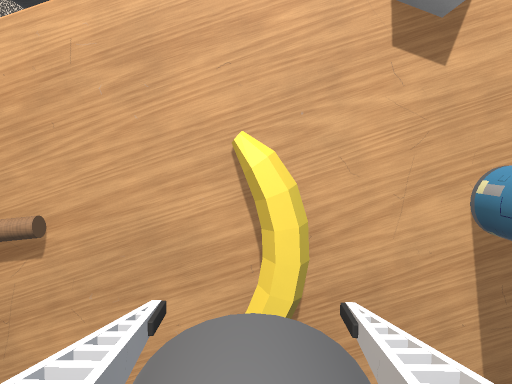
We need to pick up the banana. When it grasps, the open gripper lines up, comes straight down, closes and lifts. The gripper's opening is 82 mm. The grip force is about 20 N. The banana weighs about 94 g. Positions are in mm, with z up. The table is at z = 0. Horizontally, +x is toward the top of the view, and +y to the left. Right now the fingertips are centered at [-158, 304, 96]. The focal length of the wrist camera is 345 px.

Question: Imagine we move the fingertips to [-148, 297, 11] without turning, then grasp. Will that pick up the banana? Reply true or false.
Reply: true
